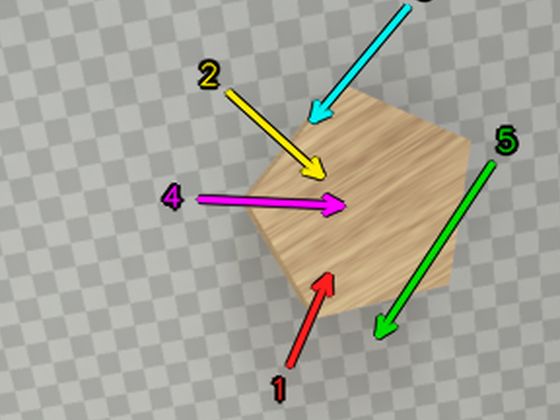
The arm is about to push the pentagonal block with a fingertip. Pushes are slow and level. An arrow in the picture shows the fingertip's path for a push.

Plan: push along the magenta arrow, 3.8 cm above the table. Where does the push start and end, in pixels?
From [200, 199] to [341, 205]

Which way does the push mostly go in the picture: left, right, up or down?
right

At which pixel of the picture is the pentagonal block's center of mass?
[352, 207]

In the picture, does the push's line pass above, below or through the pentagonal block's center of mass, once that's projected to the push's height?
Through it

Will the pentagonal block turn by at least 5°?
No
